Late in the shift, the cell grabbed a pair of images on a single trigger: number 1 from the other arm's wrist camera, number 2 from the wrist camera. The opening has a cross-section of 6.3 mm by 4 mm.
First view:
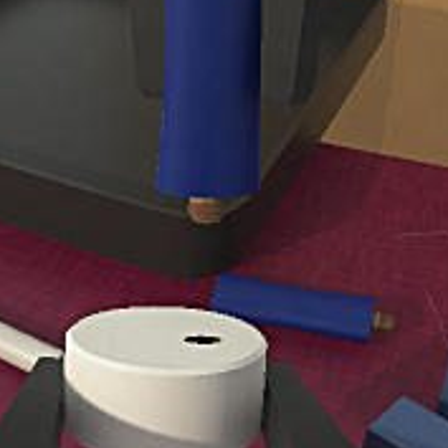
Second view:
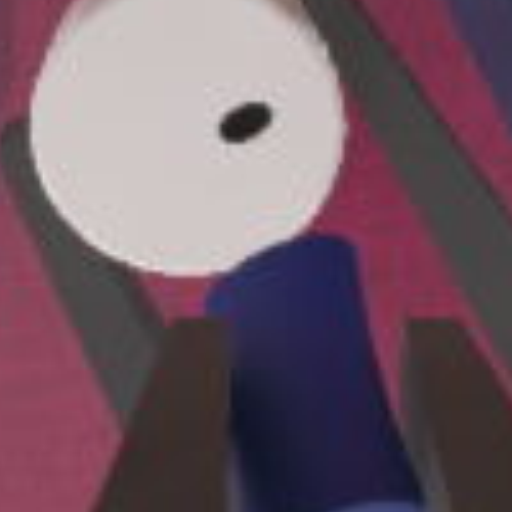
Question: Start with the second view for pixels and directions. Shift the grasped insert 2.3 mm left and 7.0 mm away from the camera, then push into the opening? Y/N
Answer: No. That move goes the wrong way. Tilt the grasped insert's rear end 5° left and 12° towards the camera, pivoting on its tip. Twist it 3° clockwise, as seen from its rear end. Move the grasped insert 2.3 mm left and 7.0 mm towards the camera. Then slide it straight in.
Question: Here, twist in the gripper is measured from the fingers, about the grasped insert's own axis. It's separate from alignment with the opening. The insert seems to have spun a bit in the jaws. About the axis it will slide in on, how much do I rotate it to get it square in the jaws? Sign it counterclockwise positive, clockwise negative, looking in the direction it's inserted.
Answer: -31°
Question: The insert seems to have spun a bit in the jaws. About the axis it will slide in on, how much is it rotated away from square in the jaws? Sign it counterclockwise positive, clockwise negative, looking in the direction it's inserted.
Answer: 31°
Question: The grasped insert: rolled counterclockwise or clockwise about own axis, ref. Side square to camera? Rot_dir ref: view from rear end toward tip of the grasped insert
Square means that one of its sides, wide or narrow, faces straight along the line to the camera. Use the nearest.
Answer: counterclockwise
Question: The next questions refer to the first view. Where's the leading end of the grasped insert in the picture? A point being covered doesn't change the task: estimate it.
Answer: [206, 220]
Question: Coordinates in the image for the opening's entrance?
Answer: [202, 339]
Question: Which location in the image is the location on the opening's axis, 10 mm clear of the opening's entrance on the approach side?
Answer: [205, 281]
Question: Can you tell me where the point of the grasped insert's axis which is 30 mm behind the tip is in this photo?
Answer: [215, 27]
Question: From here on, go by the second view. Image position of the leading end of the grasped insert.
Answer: [273, 255]
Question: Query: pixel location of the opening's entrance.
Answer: [245, 122]
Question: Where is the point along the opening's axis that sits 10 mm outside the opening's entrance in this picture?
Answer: [245, 150]
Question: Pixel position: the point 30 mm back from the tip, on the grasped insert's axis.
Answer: [313, 443]
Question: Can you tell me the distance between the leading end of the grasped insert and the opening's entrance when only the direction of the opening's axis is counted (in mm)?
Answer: 21.9 mm
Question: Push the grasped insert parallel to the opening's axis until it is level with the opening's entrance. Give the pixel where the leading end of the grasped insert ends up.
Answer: [269, 184]
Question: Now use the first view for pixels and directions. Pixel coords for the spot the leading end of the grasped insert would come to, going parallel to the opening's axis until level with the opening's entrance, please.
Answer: [199, 354]
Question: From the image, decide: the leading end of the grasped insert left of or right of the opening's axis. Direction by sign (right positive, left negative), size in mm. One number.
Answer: -0.4
